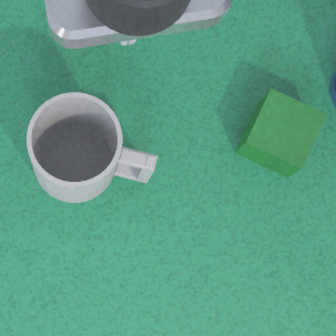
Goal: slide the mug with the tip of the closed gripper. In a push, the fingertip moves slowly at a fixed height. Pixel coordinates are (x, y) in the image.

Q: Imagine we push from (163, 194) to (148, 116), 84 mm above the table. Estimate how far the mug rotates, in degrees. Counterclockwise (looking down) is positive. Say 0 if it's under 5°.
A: 41
